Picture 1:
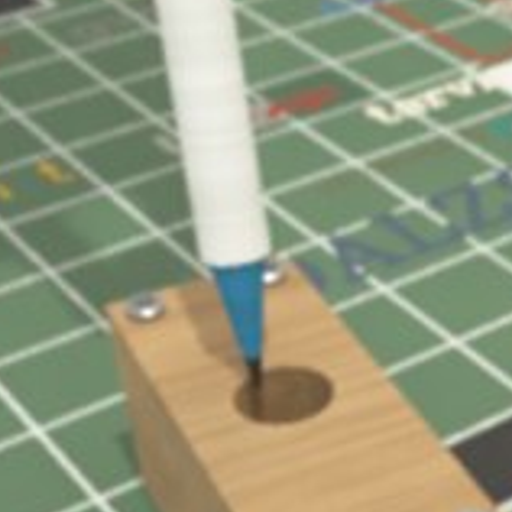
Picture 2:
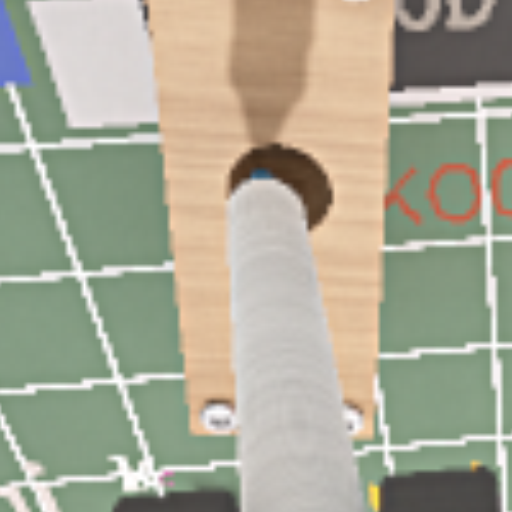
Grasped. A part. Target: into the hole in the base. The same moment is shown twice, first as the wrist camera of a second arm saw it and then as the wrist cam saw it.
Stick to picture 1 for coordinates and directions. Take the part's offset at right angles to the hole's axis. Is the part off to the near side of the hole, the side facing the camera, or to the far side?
far

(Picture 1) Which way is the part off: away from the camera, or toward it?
away

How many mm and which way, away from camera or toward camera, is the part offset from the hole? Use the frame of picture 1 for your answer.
2.6 mm away from the camera.

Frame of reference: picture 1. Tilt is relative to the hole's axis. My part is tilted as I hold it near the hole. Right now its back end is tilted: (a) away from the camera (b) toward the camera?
a

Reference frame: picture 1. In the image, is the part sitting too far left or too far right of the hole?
Left

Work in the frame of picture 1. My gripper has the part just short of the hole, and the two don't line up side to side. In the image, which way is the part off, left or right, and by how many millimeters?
Left, 3.8 mm
